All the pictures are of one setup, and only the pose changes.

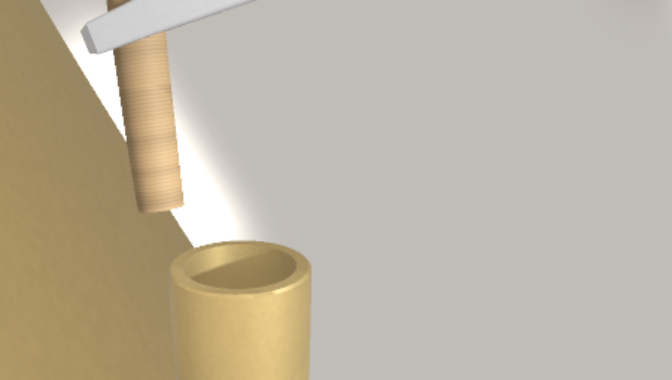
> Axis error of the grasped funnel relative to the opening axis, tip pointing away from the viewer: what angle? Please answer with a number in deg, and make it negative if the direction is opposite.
-8

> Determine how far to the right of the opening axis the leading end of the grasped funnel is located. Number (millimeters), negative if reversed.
-11

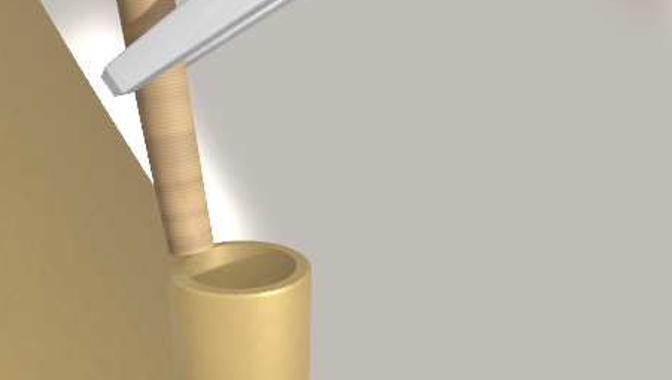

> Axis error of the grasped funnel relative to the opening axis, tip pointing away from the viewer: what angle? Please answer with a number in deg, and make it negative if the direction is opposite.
-7

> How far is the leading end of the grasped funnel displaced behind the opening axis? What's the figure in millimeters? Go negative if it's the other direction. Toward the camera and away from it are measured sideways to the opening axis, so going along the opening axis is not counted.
1

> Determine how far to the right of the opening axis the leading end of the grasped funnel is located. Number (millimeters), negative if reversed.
-7

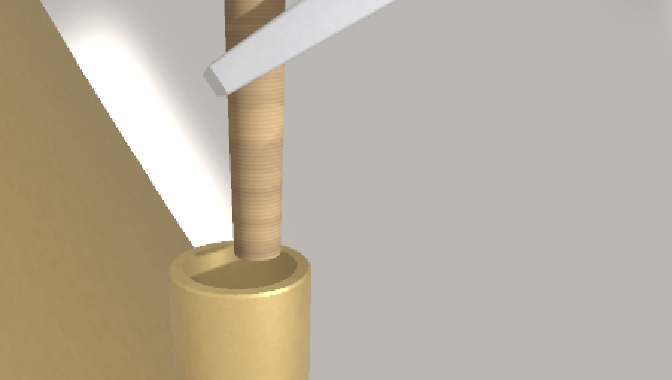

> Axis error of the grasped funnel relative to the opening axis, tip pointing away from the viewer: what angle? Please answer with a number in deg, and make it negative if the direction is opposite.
0

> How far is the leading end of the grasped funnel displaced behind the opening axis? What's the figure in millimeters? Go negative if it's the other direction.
0

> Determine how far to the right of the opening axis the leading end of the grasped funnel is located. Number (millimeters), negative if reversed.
3

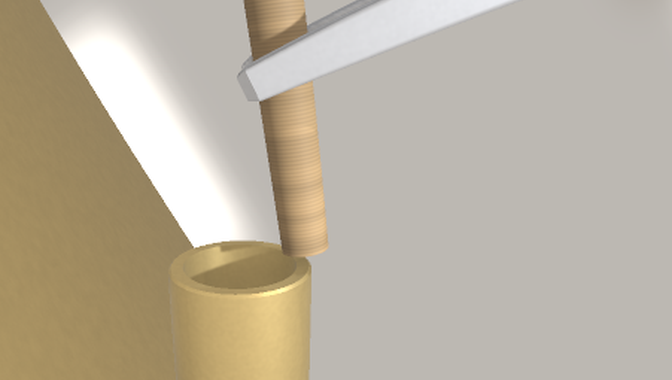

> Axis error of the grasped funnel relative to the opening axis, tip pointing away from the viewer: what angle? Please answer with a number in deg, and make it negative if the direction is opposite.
-2

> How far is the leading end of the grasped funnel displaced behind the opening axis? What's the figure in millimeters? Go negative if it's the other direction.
0

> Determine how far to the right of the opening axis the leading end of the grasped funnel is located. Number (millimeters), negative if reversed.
10

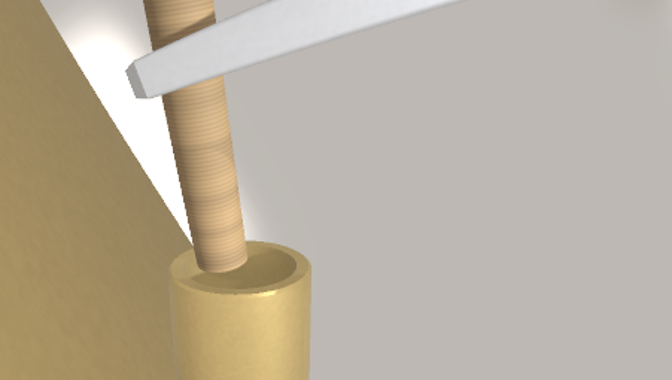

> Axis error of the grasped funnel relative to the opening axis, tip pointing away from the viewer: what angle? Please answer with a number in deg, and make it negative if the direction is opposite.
5

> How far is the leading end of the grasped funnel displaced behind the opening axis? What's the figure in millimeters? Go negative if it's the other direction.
-9

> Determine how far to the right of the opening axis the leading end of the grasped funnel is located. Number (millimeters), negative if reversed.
-2

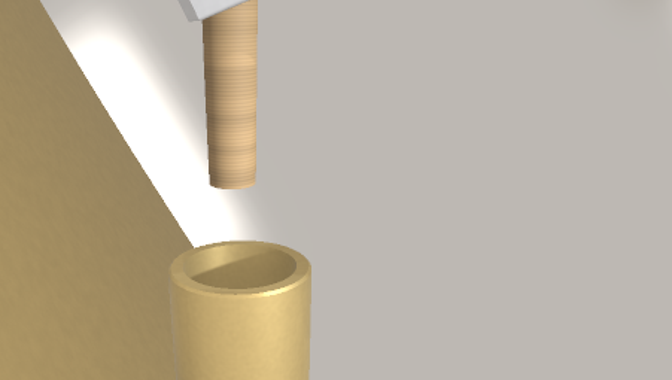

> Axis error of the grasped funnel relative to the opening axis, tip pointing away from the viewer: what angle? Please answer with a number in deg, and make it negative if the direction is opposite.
0

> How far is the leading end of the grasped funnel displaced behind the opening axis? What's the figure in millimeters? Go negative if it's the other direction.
3

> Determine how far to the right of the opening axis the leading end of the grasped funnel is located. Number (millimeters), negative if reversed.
-1

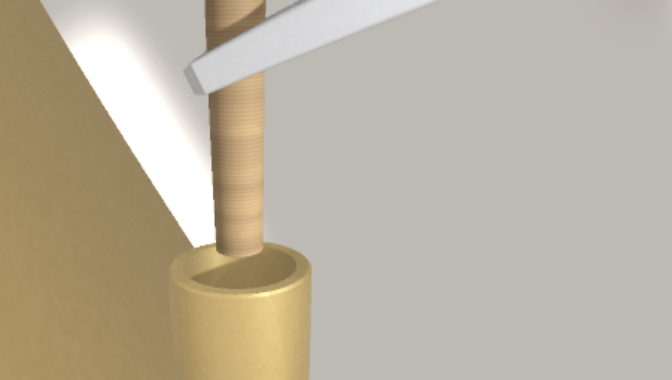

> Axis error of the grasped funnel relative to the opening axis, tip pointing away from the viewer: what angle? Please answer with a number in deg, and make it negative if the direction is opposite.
0

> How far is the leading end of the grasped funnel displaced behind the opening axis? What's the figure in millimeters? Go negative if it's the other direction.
0

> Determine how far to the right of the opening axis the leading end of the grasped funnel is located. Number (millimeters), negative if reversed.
0
